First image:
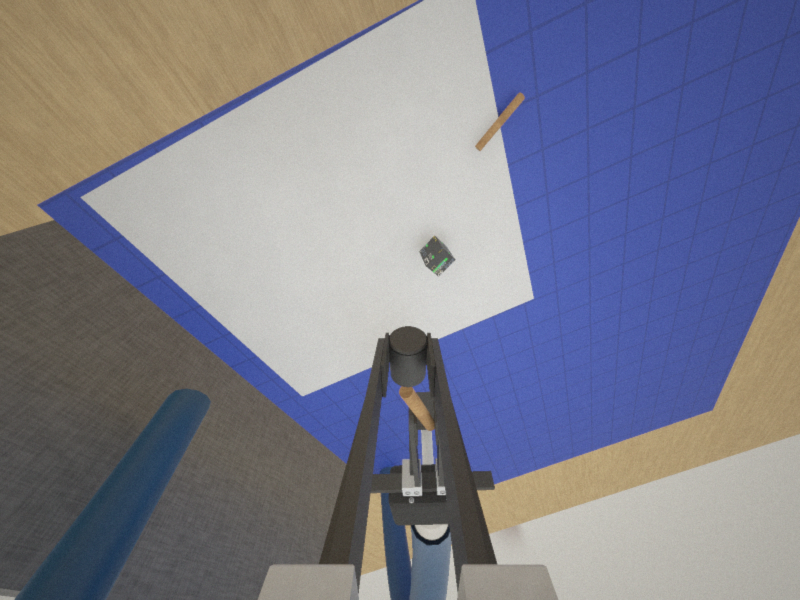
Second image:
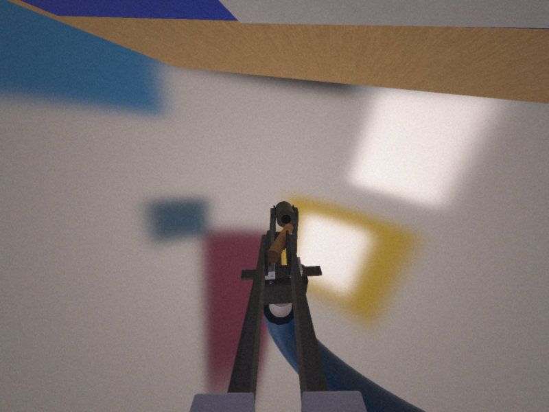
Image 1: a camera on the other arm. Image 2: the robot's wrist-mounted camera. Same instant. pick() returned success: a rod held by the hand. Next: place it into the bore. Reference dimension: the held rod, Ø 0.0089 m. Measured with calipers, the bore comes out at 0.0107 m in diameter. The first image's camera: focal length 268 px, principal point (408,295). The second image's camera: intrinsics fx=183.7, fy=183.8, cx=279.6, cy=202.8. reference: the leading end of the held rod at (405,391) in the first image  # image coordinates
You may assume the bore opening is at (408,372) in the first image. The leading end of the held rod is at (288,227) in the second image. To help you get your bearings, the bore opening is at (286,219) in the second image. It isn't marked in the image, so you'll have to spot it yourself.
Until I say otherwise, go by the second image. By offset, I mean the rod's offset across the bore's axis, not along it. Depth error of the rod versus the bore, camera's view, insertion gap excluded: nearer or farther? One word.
farther

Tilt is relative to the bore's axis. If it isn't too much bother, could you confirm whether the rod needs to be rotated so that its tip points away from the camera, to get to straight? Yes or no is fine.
No

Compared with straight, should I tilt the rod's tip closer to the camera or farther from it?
Closer to the camera.

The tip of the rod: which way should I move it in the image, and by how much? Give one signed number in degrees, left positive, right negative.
14°

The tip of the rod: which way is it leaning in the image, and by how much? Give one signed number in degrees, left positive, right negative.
-14°
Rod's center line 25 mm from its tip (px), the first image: (416,406)
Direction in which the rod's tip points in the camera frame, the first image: [-0.29, -0.65, -0.70]
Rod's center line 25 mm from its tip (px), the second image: (284,236)
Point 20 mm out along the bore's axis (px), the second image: (288,228)
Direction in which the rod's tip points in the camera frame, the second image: [0.21, -0.17, 0.96]
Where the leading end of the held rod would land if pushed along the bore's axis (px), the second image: (287,221)
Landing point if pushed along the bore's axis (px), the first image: (405,375)
